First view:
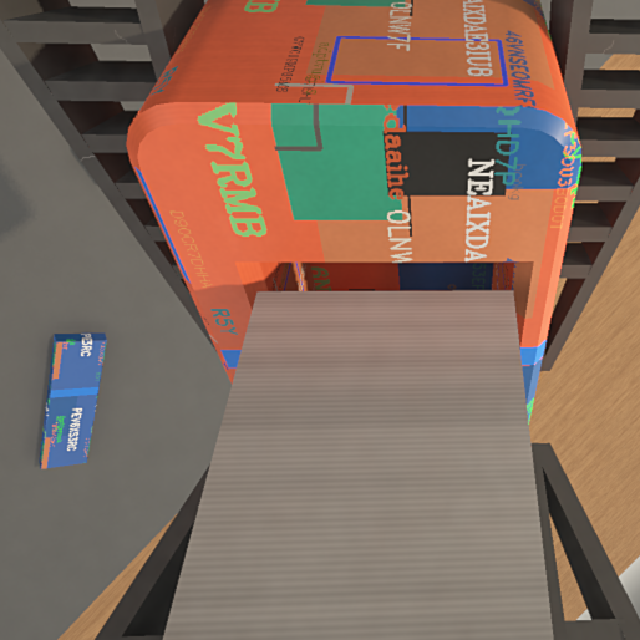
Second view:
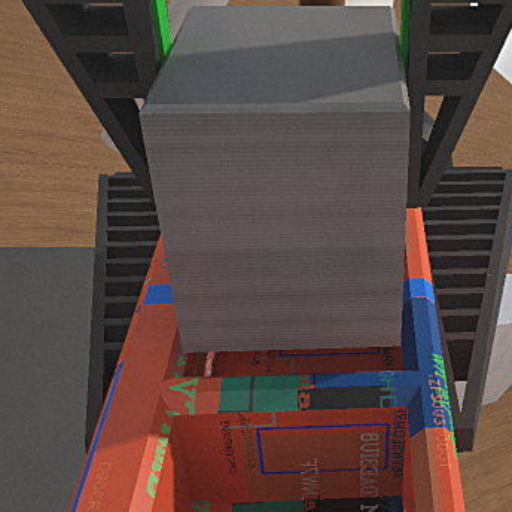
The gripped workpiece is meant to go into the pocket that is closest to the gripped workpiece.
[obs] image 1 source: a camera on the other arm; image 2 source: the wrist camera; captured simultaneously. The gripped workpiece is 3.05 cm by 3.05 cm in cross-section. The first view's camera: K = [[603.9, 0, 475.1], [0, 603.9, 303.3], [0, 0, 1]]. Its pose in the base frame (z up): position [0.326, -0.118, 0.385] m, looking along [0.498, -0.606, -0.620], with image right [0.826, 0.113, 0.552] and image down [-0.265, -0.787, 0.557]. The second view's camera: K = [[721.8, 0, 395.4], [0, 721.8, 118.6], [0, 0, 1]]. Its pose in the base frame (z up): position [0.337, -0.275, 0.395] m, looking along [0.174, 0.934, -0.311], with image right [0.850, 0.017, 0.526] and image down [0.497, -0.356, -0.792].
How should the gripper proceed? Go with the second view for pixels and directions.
It's lined up and straight, so slide it straight in.
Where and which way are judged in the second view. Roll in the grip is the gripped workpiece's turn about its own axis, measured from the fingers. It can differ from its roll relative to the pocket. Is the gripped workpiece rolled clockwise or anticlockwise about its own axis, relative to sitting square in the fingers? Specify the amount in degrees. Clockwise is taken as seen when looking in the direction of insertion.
0°
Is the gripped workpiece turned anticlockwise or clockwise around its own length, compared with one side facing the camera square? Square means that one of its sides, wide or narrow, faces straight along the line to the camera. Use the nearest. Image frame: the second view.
Clockwise
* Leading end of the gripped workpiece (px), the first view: (394, 361)
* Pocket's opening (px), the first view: (395, 352)
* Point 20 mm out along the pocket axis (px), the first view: (387, 486)
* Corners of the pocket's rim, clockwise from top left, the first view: (256, 273), (516, 273), (498, 410), (301, 413)
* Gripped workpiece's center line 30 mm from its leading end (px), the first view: (381, 590)
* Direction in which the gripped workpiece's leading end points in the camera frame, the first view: [-0.04, -0.74, 0.67]
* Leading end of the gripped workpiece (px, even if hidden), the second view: (298, 277)
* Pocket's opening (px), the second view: (299, 285)
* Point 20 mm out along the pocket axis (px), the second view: (293, 184)
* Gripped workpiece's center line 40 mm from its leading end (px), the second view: (285, 49)
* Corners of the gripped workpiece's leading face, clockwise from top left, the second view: (220, 221), (385, 218), (394, 345), (190, 351)
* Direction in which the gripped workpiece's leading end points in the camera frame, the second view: [-0.03, 0.86, 0.52]
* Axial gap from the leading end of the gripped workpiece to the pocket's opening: 1.7 mm
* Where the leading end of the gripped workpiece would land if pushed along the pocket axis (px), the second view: (299, 285)
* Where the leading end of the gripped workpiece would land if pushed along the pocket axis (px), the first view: (395, 352)
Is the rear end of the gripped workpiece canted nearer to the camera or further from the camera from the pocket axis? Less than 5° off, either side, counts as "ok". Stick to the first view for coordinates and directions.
ok
